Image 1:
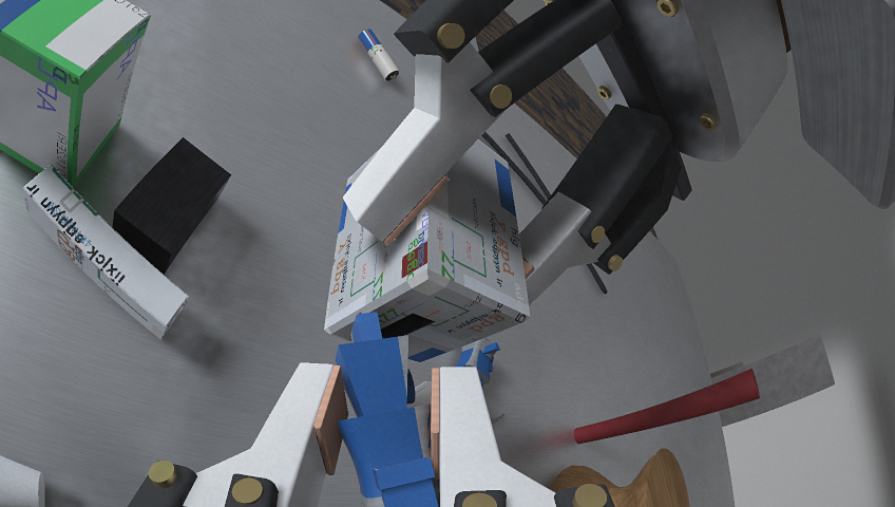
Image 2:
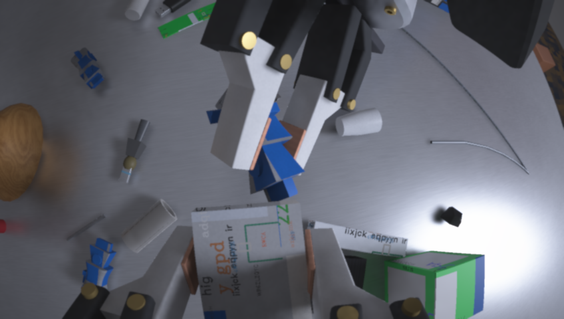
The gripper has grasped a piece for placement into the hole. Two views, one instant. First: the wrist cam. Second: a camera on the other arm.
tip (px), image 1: (362, 322)
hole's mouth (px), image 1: (401, 328)
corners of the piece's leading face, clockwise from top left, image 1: (356, 314), (376, 311), (368, 329), (351, 332)
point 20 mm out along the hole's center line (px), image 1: (399, 415)
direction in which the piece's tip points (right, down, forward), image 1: [-0.23, -0.89, 0.39]
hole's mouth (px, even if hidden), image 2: (256, 206)
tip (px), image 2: (283, 199)
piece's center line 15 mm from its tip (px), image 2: (268, 161)
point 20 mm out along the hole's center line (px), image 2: (251, 152)
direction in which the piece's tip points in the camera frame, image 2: [0.37, 0.92, -0.13]
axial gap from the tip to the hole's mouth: 1.5 mm
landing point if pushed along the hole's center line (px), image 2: (283, 203)
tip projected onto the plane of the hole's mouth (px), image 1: (363, 316)
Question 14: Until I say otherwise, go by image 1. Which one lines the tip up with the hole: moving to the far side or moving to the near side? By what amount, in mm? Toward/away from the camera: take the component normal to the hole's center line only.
5.2 mm to the far side
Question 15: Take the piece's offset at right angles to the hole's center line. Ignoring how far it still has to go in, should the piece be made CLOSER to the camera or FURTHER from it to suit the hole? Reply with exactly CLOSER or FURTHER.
FURTHER
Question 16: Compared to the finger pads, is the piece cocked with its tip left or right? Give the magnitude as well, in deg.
13.3° left
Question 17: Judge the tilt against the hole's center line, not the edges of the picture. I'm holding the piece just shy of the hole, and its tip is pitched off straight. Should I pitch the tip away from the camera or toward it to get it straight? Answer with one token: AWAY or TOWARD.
AWAY
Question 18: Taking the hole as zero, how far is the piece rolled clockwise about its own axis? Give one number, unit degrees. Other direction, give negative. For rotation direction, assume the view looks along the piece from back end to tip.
-27.6
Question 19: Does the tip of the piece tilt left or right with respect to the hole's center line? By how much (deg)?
14.0° left
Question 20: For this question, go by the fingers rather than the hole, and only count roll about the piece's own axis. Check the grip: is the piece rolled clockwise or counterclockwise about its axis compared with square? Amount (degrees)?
16.2° clockwise
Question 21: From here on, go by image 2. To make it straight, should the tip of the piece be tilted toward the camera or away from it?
The tip should be tilted 3.0° toward the camera.
